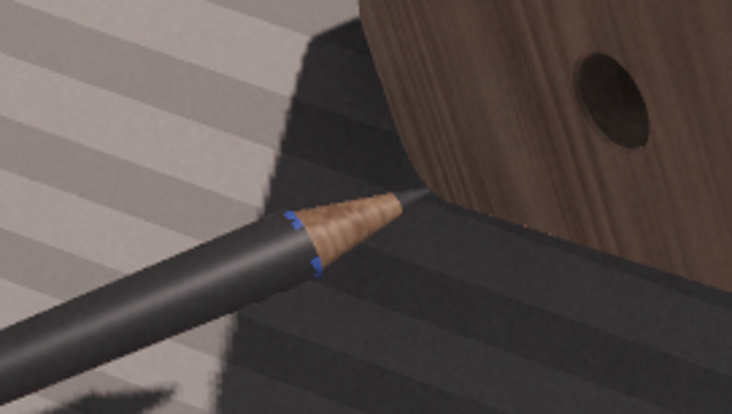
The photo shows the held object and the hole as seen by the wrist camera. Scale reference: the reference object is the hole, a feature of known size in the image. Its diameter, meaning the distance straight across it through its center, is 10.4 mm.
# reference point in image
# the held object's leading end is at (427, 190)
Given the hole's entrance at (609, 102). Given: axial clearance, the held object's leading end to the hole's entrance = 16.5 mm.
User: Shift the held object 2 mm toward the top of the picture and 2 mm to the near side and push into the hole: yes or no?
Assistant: Yes. It's already straight, so go ahead.

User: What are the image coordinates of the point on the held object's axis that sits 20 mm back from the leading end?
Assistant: (232, 271)

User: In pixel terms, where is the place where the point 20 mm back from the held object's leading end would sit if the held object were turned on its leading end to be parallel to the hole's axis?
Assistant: (231, 266)

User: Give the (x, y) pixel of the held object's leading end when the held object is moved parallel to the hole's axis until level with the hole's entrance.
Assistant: (605, 122)
